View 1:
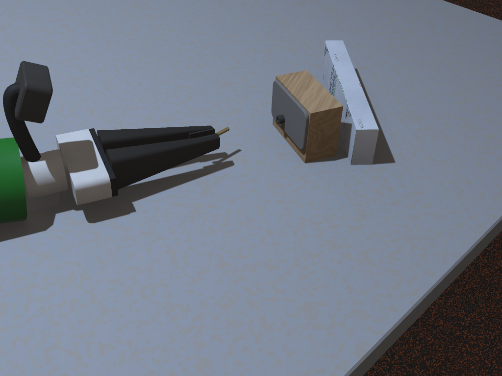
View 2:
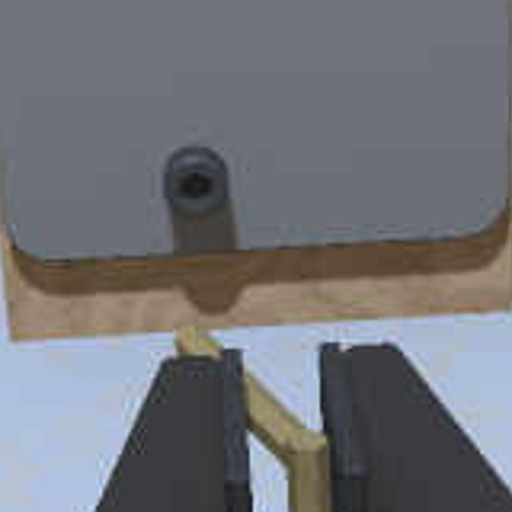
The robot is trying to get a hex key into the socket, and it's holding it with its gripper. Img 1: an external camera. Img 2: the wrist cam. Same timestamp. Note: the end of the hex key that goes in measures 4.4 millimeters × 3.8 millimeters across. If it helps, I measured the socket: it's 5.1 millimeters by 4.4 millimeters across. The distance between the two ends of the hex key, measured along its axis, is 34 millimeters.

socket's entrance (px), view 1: (277, 120)
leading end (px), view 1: (228, 128)
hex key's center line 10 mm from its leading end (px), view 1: (221, 132)
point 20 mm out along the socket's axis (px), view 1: (261, 123)
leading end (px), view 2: (189, 341)
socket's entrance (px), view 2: (195, 189)
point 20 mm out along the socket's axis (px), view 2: (196, 239)
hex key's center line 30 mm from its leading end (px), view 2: (300, 452)
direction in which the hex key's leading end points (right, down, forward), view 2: [-0.44, -0.34, 0.83]
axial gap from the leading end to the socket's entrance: 58 mm
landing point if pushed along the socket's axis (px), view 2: (188, 173)
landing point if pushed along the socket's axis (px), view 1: (277, 117)
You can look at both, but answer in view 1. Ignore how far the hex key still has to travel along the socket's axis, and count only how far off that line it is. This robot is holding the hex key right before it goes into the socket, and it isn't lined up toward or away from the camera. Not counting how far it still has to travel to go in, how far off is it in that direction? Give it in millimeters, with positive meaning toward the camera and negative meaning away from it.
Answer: +1 mm
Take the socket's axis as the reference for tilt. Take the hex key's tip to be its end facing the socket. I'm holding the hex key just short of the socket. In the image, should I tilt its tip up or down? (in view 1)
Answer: Down
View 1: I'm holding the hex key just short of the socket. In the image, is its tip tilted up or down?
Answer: Up
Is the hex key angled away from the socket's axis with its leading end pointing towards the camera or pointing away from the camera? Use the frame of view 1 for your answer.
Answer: away
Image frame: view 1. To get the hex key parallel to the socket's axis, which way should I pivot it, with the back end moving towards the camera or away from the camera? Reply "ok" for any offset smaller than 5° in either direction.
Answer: away
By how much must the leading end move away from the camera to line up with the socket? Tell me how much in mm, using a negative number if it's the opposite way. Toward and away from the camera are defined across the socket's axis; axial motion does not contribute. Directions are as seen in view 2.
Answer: +2
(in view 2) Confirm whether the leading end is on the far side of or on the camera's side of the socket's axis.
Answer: camera's side
